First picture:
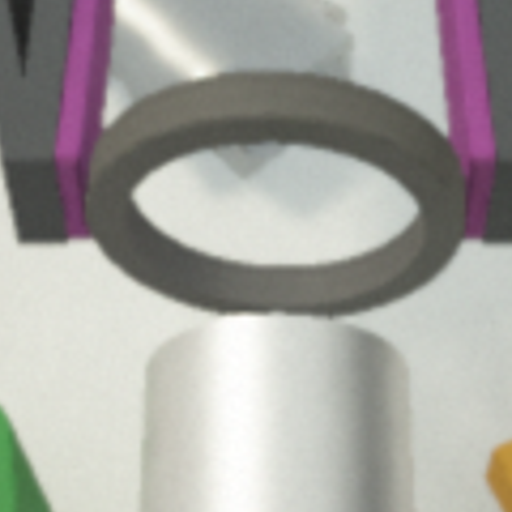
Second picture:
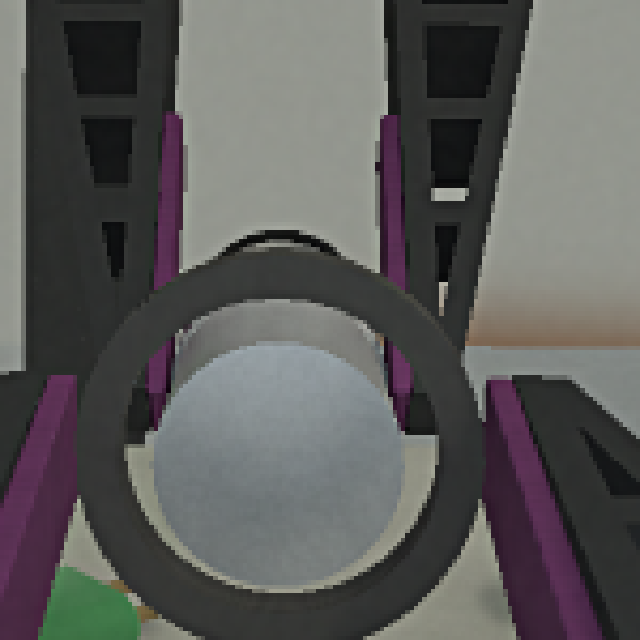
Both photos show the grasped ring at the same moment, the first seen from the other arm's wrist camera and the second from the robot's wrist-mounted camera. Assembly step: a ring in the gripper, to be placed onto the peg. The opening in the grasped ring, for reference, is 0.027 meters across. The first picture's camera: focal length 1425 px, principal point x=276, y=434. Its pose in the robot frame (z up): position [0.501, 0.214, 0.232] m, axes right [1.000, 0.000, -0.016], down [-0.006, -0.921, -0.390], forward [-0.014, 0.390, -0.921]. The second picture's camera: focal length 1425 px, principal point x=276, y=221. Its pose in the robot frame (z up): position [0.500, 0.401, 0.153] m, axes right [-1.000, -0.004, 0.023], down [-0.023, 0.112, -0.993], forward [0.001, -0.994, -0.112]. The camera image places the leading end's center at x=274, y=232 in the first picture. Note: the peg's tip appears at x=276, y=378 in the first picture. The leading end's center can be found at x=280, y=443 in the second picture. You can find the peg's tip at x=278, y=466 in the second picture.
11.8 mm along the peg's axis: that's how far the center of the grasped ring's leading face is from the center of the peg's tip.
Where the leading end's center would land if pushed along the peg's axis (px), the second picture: x=281, y=407
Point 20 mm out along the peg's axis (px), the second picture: x=277, y=539
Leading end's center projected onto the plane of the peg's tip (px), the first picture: x=274, y=349

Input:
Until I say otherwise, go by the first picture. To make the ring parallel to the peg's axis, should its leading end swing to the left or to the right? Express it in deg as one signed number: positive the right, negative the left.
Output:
2
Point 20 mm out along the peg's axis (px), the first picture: x=276, y=191

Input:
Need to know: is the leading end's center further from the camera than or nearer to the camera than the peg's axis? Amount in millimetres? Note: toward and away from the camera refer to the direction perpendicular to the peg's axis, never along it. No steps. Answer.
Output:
Nearer, 5.7 mm

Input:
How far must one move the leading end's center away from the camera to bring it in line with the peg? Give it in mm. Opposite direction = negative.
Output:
5.7
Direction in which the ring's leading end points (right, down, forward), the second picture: [0.05, -0.13, 0.99]

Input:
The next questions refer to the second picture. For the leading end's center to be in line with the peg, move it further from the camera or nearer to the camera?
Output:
Further

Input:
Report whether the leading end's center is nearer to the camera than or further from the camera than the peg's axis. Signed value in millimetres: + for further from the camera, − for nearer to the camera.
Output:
-5.7
